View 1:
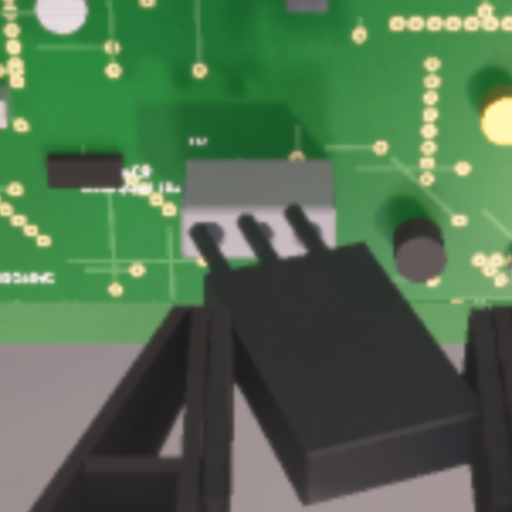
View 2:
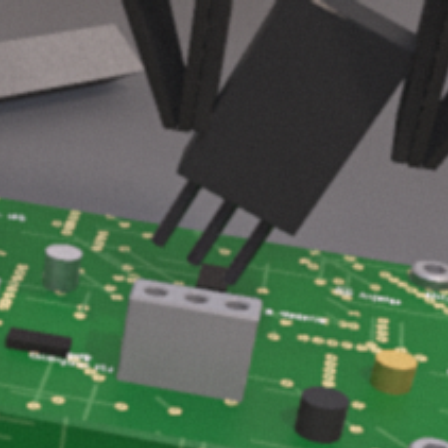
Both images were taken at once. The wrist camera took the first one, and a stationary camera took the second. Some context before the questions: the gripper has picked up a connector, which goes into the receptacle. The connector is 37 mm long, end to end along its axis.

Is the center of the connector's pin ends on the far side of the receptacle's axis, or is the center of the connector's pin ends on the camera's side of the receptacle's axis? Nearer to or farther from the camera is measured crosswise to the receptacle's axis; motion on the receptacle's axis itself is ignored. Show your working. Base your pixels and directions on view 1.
View 1: tip at [245, 221], receptacle at [258, 234]
View 2: tip at [193, 261], receptacle at [196, 297]
Let g be the gap along the axis, d the offset away from view 1's camera, and s the offset to the right in view 1
s ≈ -1.4 mm
In view 1 it looks -1.4 mm out along the axis: 0.48 g + 0.88 d + 0.01 s = -1.4
In view 2 it looks 4.4 mm out along the axis: 0.91 g - 0.41 d - 0.03 s = 4.4
Solving: g = 3.3 mm, d = -3.4 mm
Answer: camera's side

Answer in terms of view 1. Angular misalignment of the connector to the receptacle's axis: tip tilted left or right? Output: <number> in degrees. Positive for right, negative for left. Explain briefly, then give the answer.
Tip at [245, 221]
30 mm back along its center line: [362, 405]
If it were straight, that would be at [237, 388]
The difference has a component of 126.4 px right
At about 11.68 px/mm, that's 126.4 / 11.68 = 10.8 mm
Its back end leans asin(10.8 / 30) = 21° that way, so its tip points left
Answer: -21

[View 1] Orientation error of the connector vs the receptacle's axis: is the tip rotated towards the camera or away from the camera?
towards

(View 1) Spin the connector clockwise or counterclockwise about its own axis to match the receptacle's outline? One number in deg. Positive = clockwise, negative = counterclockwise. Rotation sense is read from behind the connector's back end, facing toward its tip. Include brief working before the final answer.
Across its tip, its midline runs from [189, 232] to [300, 210]
Matched to the receptacle, that would run from [189, 232] to [300, 210]
So it's rolled about 0°
Answer: 0
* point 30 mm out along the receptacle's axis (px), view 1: [253, 399]
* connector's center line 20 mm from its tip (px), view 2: [276, 134]
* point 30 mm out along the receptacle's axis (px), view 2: [238, 62]
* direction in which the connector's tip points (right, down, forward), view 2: [-0.38, 0.65, 0.65]
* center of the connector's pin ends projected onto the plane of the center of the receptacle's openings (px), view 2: [189, 284]
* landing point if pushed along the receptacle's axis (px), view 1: [246, 206]

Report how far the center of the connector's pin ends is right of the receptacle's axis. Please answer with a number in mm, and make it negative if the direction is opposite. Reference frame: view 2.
-1.1
